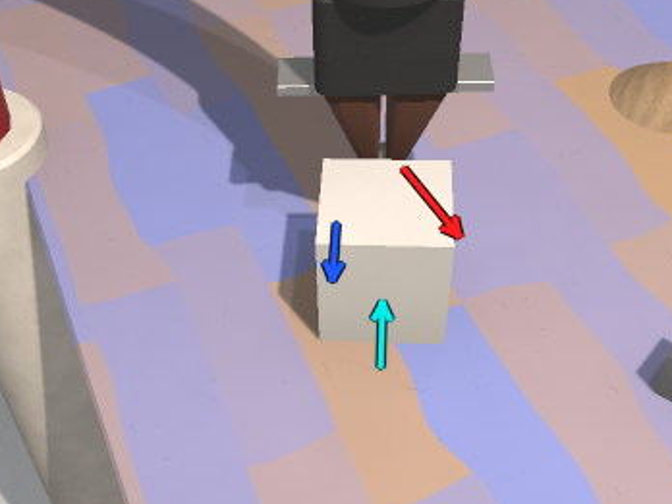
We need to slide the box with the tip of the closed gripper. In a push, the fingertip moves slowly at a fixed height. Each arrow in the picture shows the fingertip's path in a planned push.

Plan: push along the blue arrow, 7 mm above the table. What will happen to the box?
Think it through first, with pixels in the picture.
The push goes from [336, 224] to [332, 279].
In the picture, it goes mostly down.
The center of mass is at [384, 252]. Projected to the push's height, it's at [382, 289].
The push's line passes left of the center of mass.
Pushing down, left of the center of mass, turns it counterclockwise.
Answer: It slides, and turns counterclockwise by about 20° (seen from above).
